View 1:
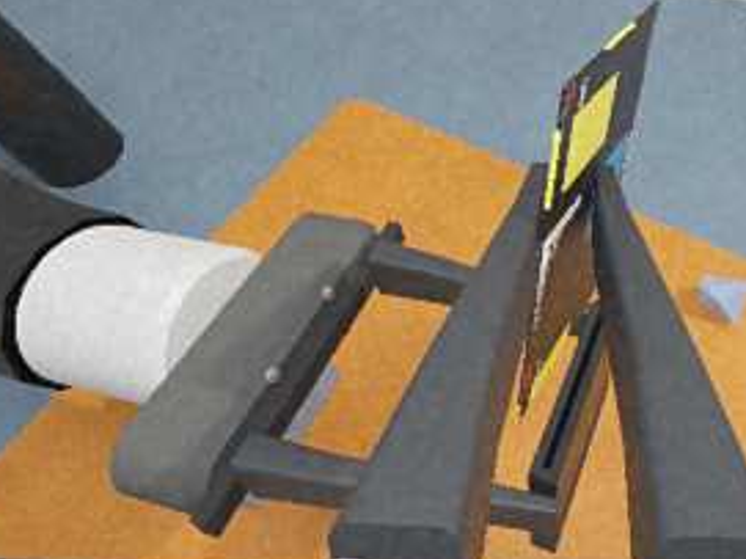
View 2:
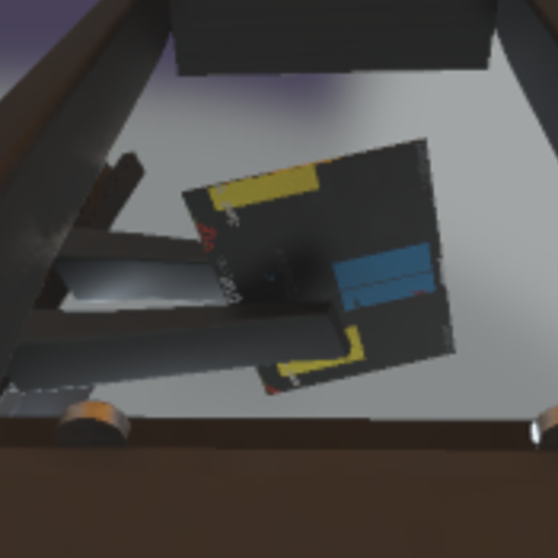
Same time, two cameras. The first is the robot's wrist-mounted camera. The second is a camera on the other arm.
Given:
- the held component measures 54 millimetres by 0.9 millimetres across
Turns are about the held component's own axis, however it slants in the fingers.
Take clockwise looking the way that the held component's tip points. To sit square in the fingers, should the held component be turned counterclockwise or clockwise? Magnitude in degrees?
counterclockwise, 21°
